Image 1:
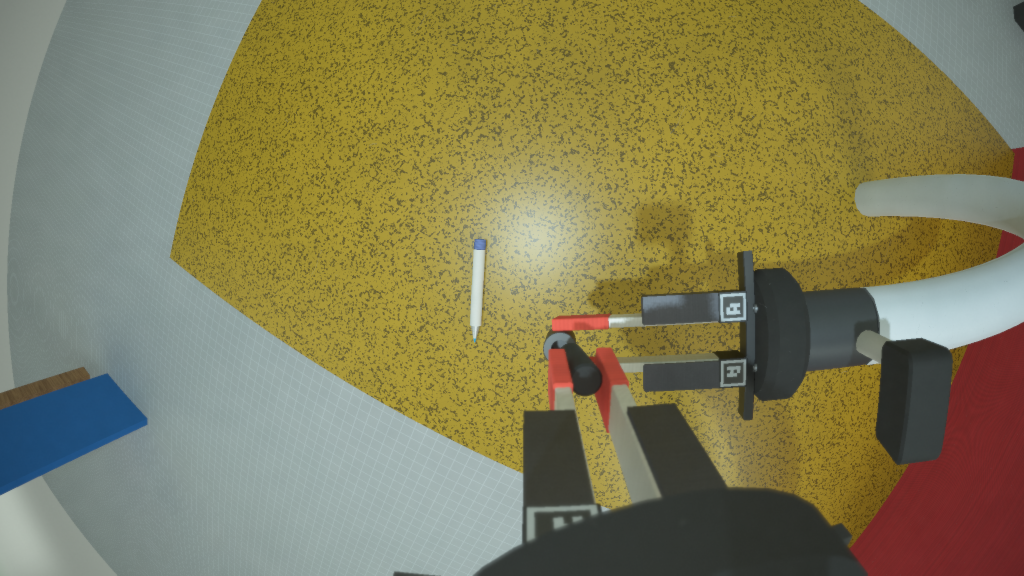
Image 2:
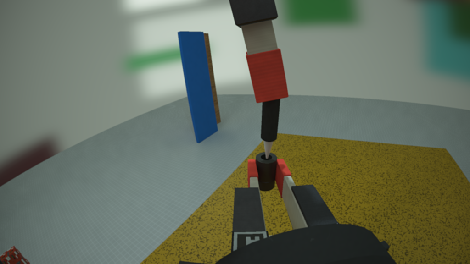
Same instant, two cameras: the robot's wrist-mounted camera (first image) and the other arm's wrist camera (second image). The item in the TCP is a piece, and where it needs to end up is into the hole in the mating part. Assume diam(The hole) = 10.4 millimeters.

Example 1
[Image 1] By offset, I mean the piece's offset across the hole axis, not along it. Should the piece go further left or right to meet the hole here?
left
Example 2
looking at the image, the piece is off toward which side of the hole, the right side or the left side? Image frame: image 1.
the right side
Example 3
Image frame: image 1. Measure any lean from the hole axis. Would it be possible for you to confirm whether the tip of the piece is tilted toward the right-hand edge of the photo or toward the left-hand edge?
It is tilted toward the left-hand edge.
